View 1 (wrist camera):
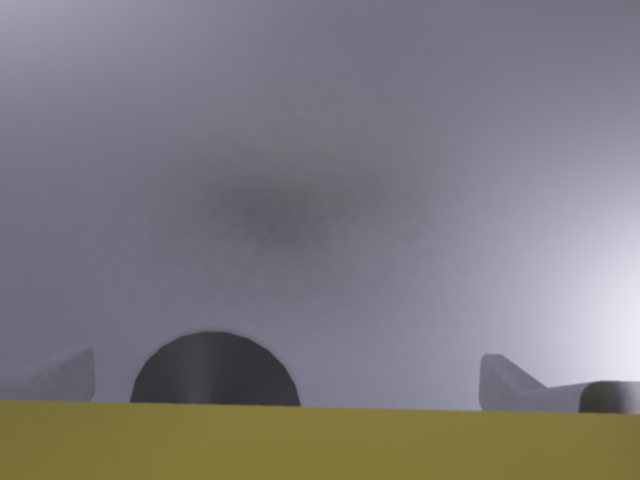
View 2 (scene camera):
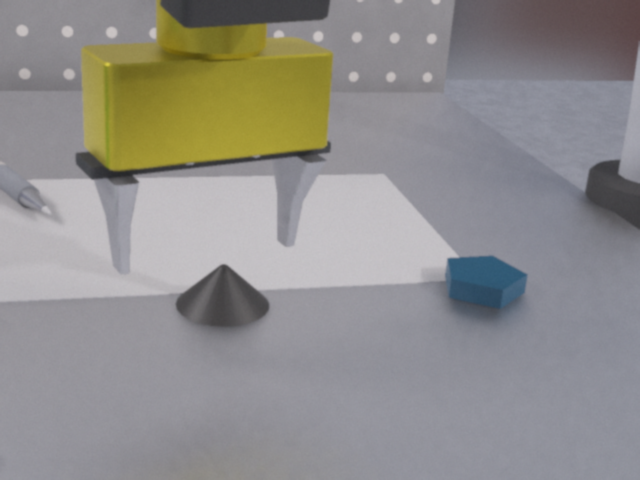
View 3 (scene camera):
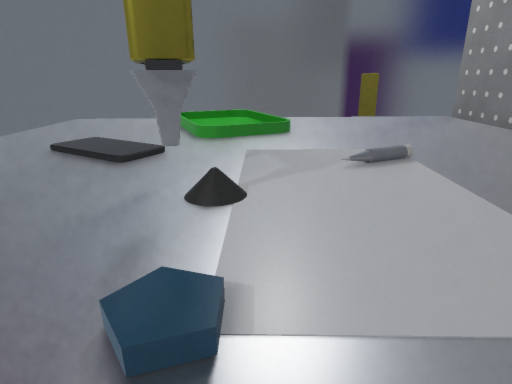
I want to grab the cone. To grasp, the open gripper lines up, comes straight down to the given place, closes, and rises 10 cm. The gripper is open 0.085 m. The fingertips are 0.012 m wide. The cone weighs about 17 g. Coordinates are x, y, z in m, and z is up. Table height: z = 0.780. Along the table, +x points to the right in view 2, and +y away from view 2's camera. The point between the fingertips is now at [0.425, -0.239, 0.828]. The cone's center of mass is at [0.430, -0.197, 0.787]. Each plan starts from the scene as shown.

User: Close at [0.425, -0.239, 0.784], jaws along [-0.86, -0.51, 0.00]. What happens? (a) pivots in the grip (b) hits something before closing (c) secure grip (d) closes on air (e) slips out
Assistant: d

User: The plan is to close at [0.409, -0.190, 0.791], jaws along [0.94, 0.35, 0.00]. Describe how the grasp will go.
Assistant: It slips out as the fingers close.

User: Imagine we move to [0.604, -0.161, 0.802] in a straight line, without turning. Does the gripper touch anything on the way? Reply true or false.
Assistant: false

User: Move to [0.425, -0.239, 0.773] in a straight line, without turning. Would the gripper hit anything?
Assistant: Yes

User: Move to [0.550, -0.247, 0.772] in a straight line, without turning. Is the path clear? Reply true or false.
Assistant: false

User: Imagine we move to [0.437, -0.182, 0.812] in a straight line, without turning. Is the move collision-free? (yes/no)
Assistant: yes

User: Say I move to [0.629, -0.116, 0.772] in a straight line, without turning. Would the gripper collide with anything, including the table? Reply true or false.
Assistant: true
